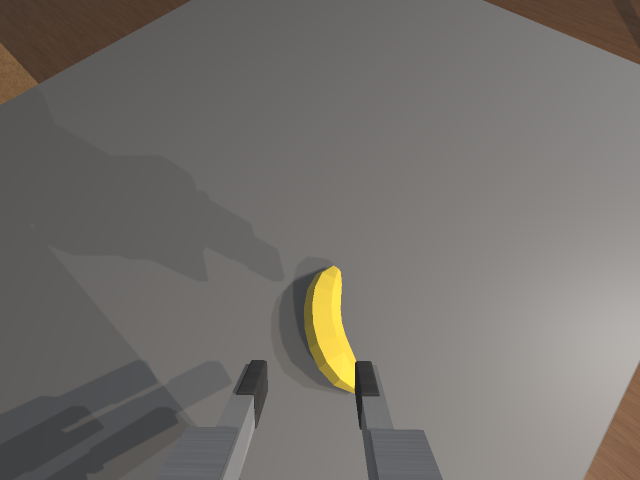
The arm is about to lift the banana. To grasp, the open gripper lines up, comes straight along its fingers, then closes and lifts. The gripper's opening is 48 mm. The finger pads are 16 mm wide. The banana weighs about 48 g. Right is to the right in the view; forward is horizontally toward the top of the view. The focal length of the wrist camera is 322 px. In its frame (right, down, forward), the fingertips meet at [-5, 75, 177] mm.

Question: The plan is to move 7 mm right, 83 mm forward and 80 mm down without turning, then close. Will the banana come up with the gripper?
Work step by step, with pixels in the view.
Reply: Open fingertips: [297, 280] and [351, 280]
Their height above the table: 11 mm
Way in: clear.
The fingers overlap it by 25 mm from their tips.
Width at the pads: 30 mm
Once gripped, the pads press on it about 5° from head-on.
Weight: about 48 g
Center of mass: [328, 324]
The pads can hold that.
Answer: Yes

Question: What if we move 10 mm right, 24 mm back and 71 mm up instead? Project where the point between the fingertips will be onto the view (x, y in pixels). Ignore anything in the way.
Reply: [330, 443]

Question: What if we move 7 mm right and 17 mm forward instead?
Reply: [324, 343]

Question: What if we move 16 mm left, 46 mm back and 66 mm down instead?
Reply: [290, 456]

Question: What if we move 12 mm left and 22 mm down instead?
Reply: [293, 378]
